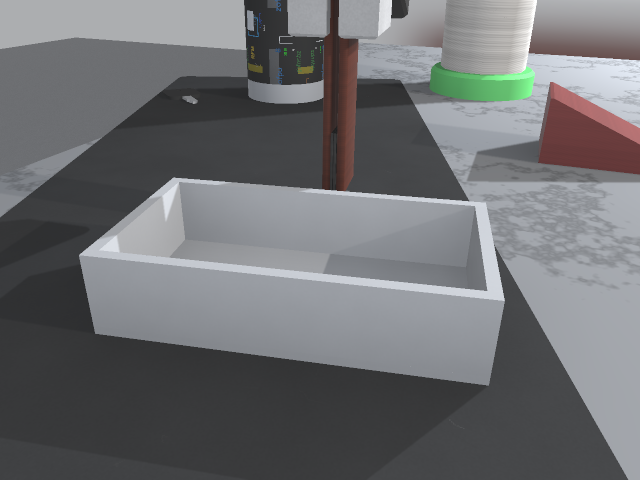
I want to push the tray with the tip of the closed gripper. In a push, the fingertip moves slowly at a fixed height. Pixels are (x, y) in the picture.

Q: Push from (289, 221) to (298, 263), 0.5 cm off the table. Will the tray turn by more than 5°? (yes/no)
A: no
